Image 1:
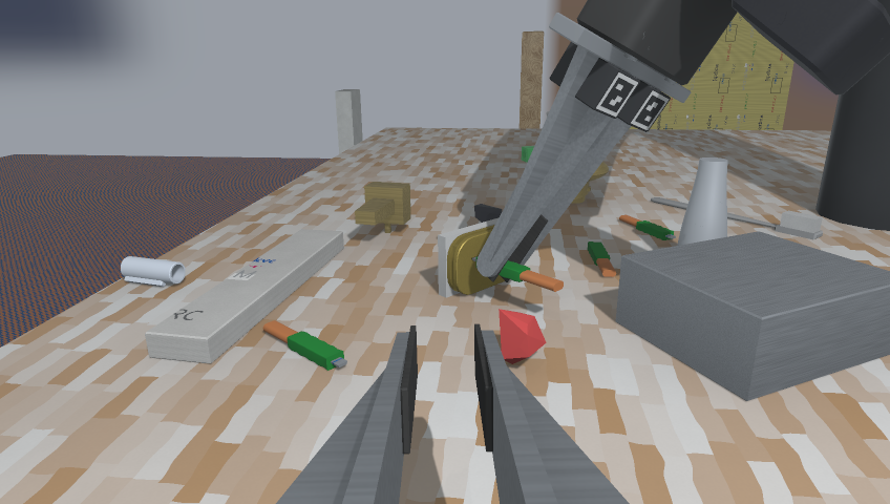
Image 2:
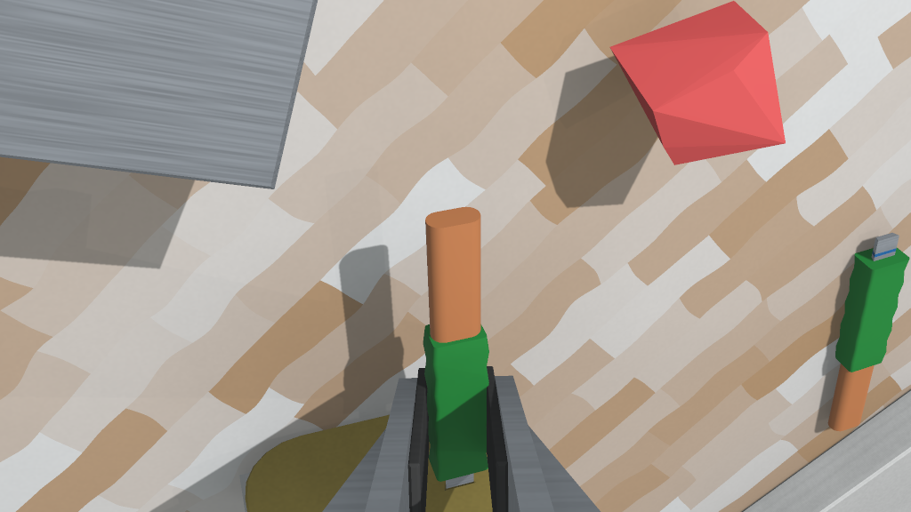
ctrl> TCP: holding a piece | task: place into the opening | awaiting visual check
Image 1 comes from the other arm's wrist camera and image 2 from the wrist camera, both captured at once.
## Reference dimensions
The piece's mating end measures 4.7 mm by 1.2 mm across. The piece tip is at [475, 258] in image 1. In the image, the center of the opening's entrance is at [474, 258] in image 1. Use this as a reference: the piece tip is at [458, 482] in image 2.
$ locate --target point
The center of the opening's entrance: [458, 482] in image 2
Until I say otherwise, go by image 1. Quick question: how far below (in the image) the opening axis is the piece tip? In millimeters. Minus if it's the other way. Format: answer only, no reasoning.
0

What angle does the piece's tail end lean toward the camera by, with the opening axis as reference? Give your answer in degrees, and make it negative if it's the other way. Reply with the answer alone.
0
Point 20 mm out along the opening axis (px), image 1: [505, 268]
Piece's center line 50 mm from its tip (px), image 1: [557, 285]
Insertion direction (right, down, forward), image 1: [-0.68, -0.23, 0.70]
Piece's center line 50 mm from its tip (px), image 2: [453, 222]
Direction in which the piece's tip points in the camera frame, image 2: [0.02, 0.82, 0.58]
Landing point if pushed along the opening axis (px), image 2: [458, 483]
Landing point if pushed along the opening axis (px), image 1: [474, 258]
